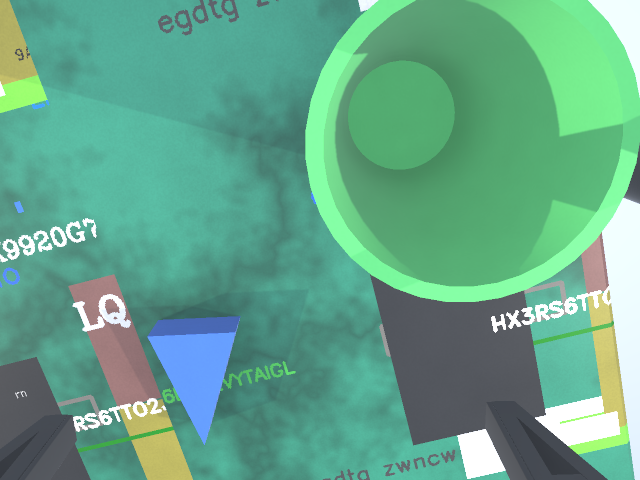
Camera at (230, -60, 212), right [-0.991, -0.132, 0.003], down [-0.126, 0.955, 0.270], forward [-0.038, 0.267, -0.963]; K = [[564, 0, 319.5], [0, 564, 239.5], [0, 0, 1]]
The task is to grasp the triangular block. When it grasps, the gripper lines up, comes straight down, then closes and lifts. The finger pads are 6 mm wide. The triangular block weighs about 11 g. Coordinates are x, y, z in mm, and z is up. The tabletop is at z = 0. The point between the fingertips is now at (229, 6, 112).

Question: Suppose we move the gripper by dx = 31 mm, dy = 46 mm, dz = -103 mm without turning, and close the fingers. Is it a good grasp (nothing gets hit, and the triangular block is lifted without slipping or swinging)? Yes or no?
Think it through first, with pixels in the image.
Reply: Open fingertips: (101, 366) and (309, 360)
Their height above the table: 9 mm
Way in: clear.
The fingers overlap it by 6 mm from their tips.
Width at the pads: 24 mm
Once gripped, the pads press on it about 20° from head-on.
Weight: about 11 g
Center of mass: (199, 363), 1 mm horizontally from the middle of where it's gripped
The pads can hold that.
Answer: Yes

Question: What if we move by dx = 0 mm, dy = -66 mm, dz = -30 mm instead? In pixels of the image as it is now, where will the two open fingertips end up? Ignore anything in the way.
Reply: (135, 91) and (509, 78)
